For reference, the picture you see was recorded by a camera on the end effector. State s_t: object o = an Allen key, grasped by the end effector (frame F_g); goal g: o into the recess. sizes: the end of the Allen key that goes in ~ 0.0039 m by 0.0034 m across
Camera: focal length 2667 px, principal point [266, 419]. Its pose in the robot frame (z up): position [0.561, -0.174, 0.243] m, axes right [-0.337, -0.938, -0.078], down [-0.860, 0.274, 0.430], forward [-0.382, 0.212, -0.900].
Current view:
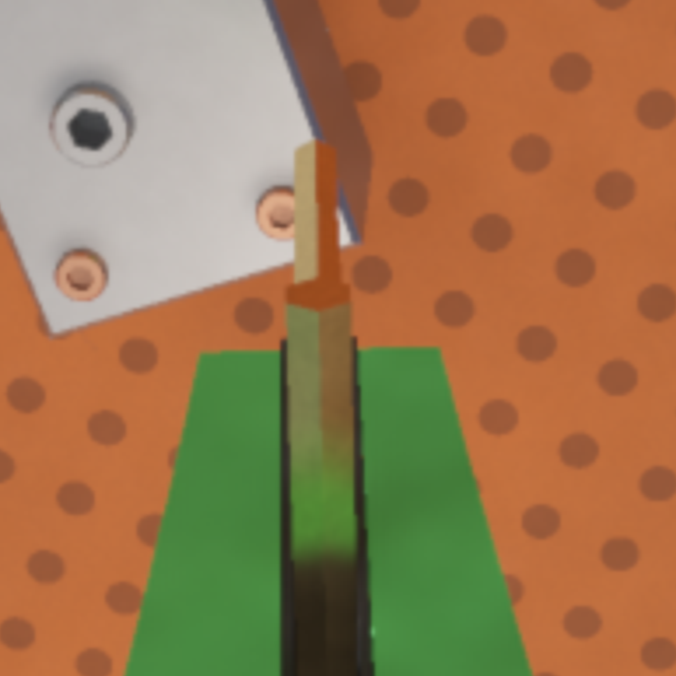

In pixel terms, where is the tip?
[315, 159]
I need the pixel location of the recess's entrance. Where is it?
[89, 129]
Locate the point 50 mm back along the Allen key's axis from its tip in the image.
[322, 484]
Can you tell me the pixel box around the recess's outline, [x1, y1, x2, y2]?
[67, 108, 112, 151]
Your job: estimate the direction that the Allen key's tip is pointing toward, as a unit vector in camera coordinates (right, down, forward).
[0.01, -0.50, 0.87]
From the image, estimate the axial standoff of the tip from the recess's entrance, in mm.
14.7 mm
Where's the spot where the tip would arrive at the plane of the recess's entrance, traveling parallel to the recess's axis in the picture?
[325, 100]
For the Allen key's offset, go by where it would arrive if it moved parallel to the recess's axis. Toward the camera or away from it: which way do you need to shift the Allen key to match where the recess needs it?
Away
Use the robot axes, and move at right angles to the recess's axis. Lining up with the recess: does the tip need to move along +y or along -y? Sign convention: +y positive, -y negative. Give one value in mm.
+20.2
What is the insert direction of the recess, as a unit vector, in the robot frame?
[0.00, 0.00, -1.00]
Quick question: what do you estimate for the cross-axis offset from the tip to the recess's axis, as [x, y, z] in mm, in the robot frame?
[3.9, 20.2, 0.0]
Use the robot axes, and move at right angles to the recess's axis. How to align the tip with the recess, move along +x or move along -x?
+x
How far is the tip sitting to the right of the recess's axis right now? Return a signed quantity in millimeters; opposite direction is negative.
+18.6
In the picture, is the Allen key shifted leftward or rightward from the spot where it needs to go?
It's shifted rightward.
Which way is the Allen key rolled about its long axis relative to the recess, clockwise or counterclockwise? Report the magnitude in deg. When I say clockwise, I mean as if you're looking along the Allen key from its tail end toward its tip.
clockwise, 18 degrees
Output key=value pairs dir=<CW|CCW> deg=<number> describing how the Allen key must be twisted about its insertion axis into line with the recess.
dir=CCW deg=18
